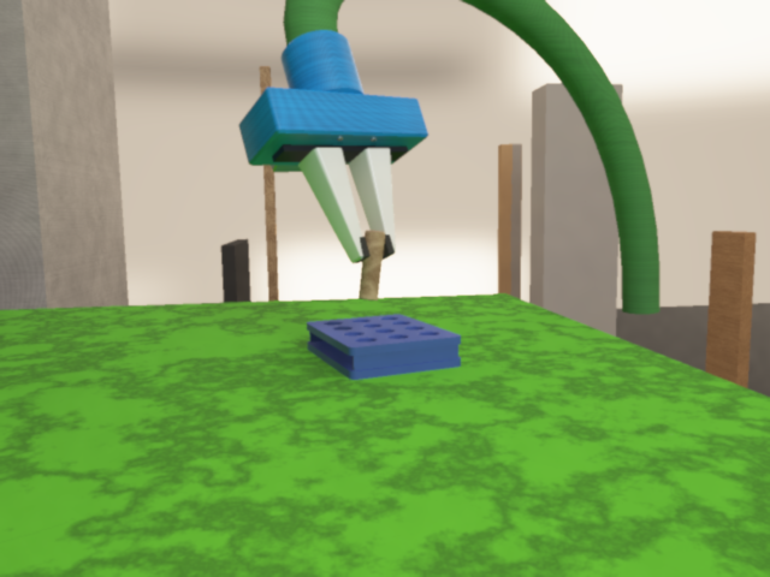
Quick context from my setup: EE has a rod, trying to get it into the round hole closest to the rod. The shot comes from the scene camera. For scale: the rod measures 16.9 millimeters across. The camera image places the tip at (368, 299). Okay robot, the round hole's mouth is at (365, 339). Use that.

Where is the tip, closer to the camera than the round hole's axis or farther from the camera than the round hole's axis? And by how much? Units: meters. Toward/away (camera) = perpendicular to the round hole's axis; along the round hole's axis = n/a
Hard to tell from this view: probably between 0.0050 m closer and 0.0160 m farther. I'd look again from closer, or from another side.
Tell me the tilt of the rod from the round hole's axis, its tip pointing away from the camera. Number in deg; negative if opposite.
-4.1
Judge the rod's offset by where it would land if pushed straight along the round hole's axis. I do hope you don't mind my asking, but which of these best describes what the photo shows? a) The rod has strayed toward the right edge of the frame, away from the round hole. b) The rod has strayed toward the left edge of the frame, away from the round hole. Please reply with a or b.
a
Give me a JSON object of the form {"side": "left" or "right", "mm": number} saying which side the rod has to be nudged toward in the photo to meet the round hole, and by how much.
{"side": "left", "mm": 2.6}
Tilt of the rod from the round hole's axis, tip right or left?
left
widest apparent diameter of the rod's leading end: 18 px
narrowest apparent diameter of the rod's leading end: 1 px
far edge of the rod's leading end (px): (367, 299)
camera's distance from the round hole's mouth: 52.5 cm
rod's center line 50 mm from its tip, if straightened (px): (366, 239)
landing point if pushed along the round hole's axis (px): (368, 340)
